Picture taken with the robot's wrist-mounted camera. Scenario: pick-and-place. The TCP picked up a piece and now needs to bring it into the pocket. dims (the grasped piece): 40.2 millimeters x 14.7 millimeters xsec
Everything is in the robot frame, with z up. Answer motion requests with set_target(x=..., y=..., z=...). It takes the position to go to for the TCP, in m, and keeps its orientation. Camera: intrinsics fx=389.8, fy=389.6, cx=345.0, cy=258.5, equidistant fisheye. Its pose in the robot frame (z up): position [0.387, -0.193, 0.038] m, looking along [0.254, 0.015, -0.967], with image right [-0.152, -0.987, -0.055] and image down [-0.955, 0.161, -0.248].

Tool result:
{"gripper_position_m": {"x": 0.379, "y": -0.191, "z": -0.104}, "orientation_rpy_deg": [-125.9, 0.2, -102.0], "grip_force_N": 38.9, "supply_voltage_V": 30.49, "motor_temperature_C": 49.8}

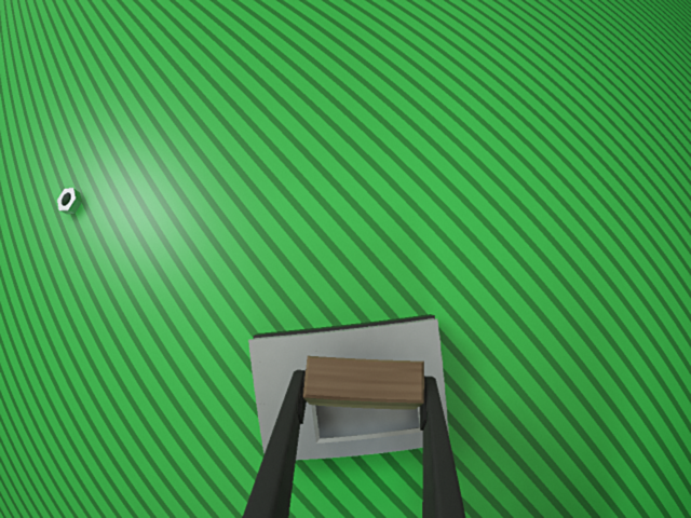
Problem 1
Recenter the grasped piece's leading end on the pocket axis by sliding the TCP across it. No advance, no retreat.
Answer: set_target(x=0.362, y=-0.190, z=-0.106)
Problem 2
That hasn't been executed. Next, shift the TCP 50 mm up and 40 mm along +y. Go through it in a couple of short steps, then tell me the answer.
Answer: Now at {"x": 0.379, "y": -0.191, "z": -0.104}
Move by {"x": 0.000, "y": 0.040, "z": 0.050}
x: 0.379 + 0.000 = 0.379
y: -0.191 + 0.040 = -0.151
z: -0.104 + 0.050 = -0.054
So: set_target(x=0.379, y=-0.151, z=-0.054)
